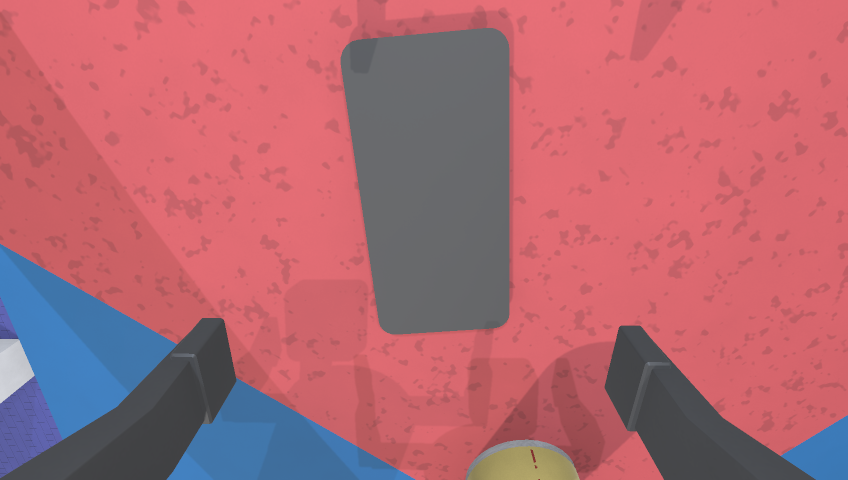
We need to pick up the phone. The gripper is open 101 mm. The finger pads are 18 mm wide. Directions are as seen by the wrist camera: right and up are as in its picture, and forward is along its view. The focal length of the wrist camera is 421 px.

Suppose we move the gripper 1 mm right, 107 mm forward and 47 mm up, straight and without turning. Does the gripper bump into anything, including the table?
Yes.

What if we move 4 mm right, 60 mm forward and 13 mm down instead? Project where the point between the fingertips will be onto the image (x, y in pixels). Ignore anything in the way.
[432, 345]

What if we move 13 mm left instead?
[371, 354]

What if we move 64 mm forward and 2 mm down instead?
[422, 317]

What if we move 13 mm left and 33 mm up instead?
[372, 231]
